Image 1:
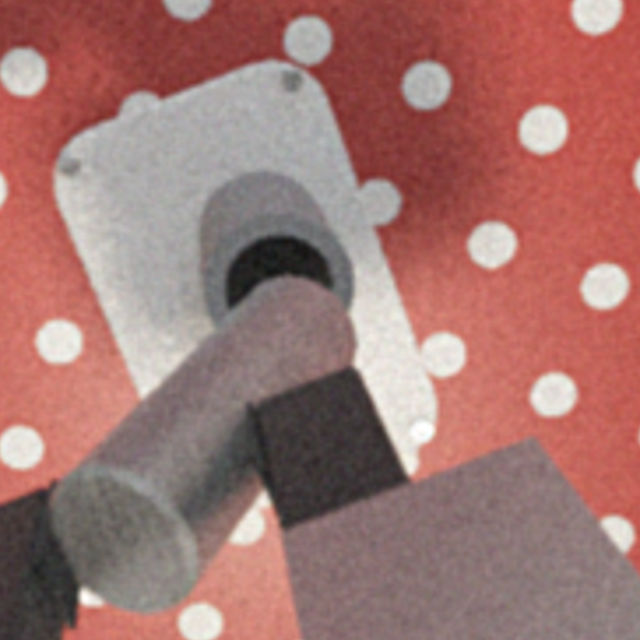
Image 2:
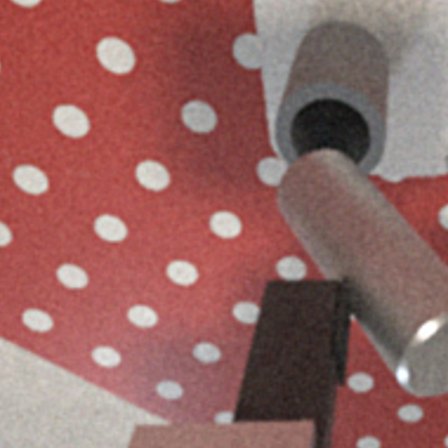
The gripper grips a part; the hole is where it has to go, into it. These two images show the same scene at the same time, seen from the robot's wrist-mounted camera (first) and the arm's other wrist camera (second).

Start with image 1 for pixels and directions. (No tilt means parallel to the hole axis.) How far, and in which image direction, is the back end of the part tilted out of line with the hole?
28° to the left

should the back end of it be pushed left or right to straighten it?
right

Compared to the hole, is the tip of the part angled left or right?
Right.
